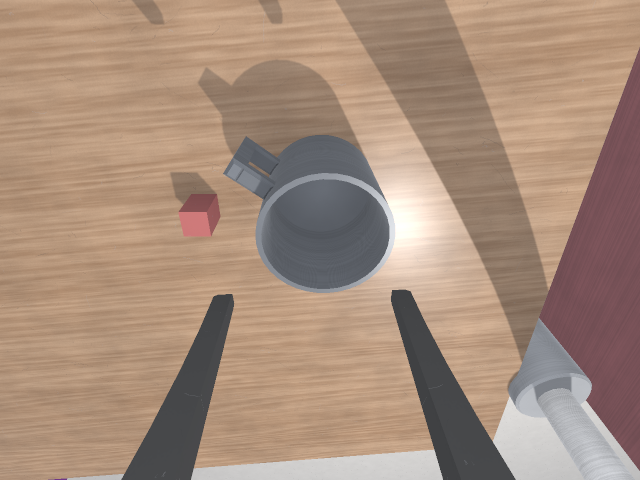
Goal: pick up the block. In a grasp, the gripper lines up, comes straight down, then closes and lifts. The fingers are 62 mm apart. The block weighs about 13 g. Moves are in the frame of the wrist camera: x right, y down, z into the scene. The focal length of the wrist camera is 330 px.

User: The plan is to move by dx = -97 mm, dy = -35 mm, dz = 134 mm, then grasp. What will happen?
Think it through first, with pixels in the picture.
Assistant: Open fingertips: (155, 224) and (233, 222)
Their height above the table: 17 mm
Way in: clear.
The fingers overlap it by 16 mm from their tips.
Width at the pads: 20 mm
Once gripped, the pads press on it head-on.
Weight: about 13 g
Center of mass: (200, 214), 9 mm horizontally from the middle of where it's gripped
The pads can hold that.
Answer: It's held firmly, and lifts cleanly.

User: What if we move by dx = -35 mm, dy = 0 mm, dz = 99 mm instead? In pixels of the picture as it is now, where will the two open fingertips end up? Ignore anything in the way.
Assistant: (219, 273) and (309, 270)

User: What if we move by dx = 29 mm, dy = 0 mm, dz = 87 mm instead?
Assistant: (312, 274) and (406, 272)

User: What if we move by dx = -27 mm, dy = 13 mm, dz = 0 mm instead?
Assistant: (163, 330) and (321, 326)

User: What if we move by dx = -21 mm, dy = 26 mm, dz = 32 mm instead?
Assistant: (206, 339) and (333, 335)
